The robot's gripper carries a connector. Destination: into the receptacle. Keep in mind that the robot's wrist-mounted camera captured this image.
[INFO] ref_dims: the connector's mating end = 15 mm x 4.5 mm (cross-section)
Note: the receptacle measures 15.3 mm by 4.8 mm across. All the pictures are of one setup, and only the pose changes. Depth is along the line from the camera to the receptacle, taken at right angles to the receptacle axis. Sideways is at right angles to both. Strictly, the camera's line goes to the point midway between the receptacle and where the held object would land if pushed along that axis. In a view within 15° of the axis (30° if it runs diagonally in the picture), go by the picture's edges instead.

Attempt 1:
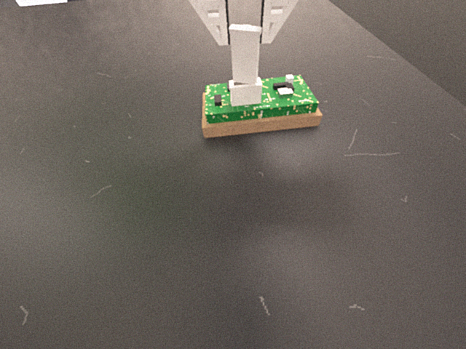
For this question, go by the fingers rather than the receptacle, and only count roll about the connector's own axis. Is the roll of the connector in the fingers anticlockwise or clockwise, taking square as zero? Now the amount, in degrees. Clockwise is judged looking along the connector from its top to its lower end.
16° clockwise
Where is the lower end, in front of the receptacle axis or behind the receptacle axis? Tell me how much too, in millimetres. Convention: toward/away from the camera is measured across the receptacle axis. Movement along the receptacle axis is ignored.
0.0 mm
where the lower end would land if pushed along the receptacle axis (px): (245, 82)
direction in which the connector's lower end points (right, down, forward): [0.06, 0.50, 0.87]

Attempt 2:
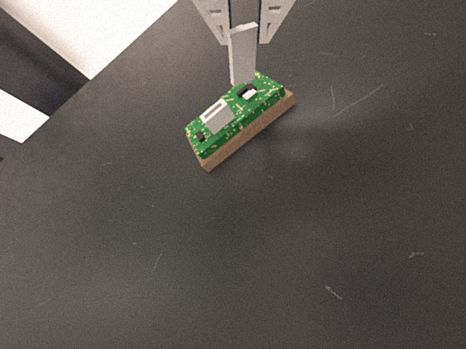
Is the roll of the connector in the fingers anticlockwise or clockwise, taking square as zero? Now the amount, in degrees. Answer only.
28° anticlockwise
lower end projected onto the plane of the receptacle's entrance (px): (245, 87)
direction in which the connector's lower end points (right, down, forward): [0.06, 0.50, 0.87]

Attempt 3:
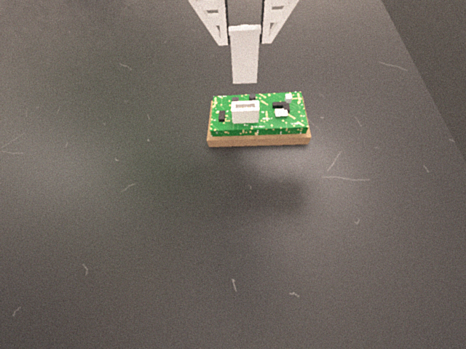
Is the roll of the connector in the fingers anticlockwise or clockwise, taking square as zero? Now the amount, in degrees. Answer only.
1° anticlockwise
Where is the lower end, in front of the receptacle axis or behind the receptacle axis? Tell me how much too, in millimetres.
1.6 mm in front
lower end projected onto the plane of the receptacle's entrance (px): (245, 107)
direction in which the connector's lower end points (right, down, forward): [0.06, 0.50, 0.87]

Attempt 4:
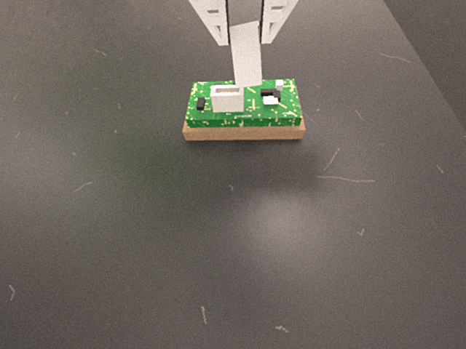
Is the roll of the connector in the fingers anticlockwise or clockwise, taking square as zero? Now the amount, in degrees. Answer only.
13° clockwise
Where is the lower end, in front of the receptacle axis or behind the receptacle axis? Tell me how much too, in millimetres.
2.3 mm in front
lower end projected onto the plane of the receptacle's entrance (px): (248, 91)
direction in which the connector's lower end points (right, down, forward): [0.13, 0.85, 0.50]

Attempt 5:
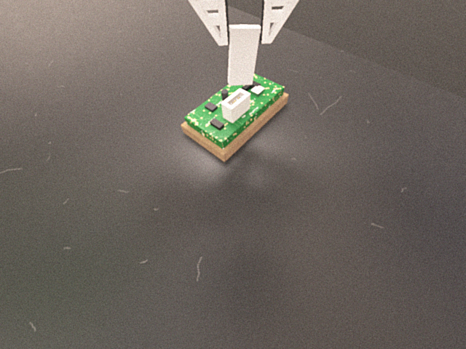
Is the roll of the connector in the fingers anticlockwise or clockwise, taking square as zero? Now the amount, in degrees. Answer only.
14° anticlockwise
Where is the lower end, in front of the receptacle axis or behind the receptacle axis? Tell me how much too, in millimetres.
2.8 mm in front
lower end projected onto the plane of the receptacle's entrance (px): (240, 100)
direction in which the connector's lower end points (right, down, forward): [-0.06, 0.60, 0.80]

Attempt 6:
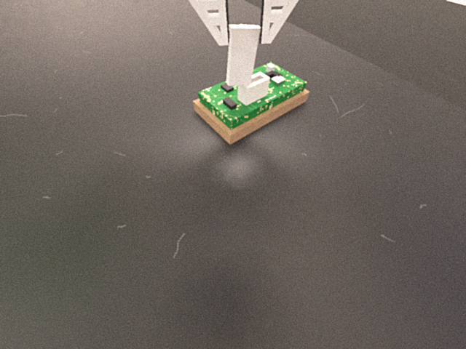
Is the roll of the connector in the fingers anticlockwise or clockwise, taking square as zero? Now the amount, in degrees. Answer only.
21° anticlockwise
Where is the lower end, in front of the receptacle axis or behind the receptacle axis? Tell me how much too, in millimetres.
9.6 mm in front
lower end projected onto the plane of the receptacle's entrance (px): (238, 86)
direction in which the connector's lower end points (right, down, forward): [-0.10, 0.61, 0.79]

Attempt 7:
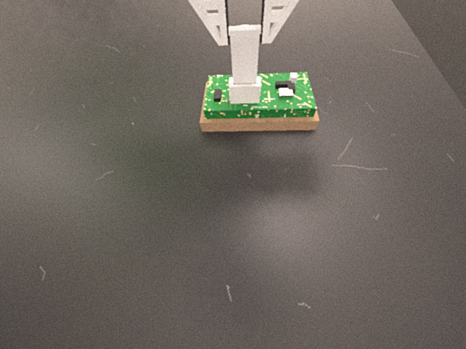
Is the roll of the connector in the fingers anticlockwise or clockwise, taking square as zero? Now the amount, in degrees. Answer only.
0°
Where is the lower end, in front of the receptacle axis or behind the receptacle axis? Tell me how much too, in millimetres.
0.0 mm
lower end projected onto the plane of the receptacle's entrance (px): (244, 81)
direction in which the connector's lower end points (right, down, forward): [0.06, 0.50, 0.87]
